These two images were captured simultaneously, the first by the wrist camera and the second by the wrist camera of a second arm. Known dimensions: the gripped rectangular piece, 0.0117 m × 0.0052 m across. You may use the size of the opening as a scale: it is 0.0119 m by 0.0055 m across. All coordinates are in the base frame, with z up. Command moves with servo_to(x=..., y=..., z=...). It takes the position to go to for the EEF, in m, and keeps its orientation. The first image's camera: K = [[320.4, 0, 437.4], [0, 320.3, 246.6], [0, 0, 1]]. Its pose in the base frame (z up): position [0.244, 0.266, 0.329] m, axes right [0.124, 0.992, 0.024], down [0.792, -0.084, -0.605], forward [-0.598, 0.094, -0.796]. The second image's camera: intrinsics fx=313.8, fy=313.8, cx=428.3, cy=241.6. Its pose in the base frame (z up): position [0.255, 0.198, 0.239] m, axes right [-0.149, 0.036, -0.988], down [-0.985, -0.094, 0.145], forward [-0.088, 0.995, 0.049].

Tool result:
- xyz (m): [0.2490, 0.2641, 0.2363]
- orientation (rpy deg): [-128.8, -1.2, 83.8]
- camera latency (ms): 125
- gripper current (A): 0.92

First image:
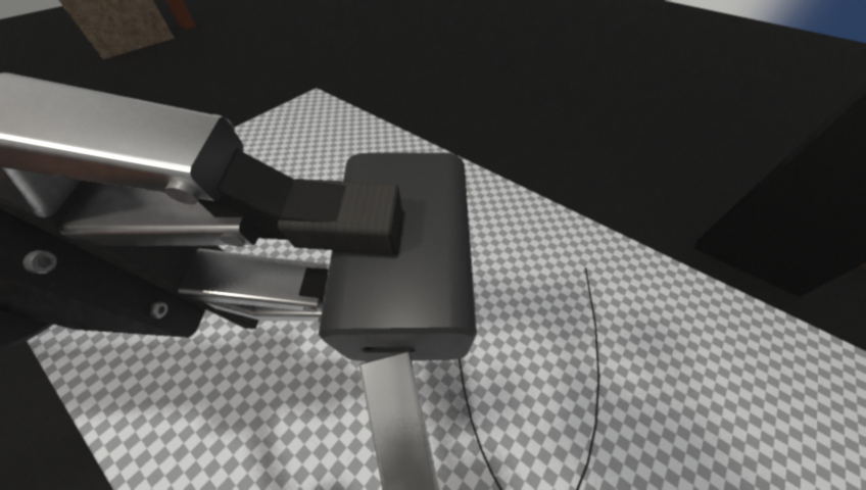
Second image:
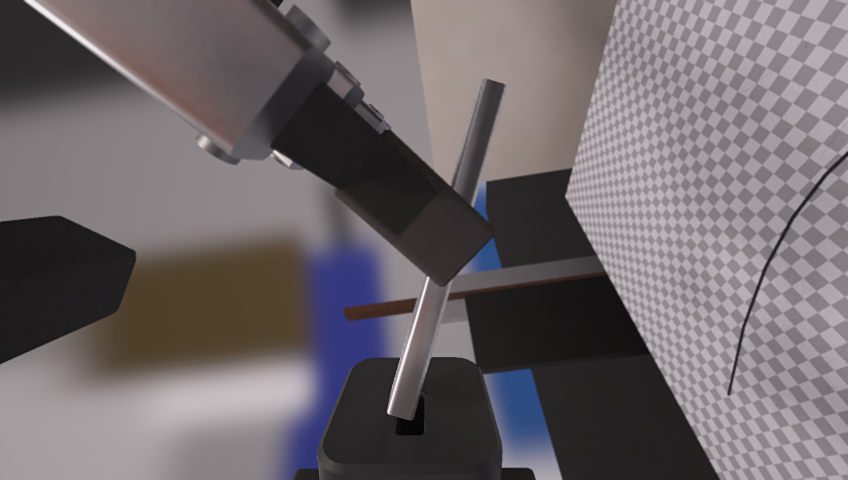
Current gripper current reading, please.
0.92 A

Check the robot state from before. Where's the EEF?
[0.2490, 0.2641, 0.2363]
